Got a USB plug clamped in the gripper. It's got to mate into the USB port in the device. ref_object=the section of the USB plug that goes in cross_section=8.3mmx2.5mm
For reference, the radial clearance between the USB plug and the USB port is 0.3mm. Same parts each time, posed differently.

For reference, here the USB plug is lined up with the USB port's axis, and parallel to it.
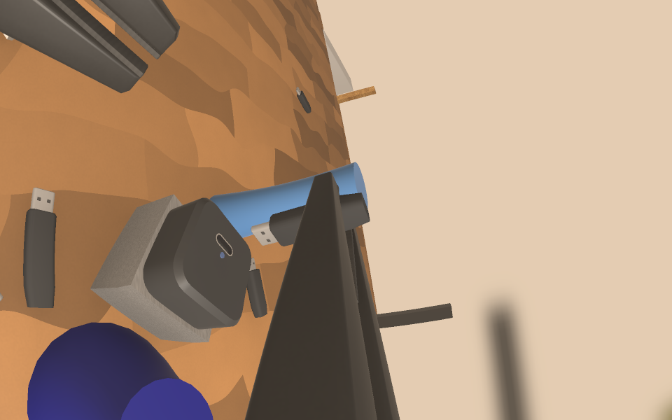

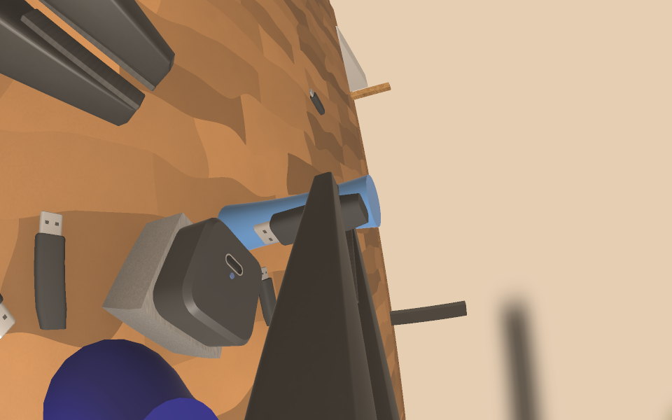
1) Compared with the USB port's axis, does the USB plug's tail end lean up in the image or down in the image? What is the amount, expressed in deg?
0.3 degrees down
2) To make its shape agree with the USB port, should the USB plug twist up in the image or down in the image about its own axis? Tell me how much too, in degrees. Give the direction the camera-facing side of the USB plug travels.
3.5 degrees down
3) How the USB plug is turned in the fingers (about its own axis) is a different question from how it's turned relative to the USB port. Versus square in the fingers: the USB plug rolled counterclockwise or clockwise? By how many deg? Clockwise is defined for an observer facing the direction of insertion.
3.3 degrees clockwise
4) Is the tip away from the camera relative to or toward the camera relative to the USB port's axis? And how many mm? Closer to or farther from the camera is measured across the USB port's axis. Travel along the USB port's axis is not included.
3.0 mm away
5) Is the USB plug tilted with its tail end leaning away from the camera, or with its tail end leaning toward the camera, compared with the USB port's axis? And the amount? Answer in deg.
3.4 degrees toward
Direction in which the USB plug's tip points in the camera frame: [-0.92, 0.25, 0.31]
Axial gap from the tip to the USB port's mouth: 10.8 mm
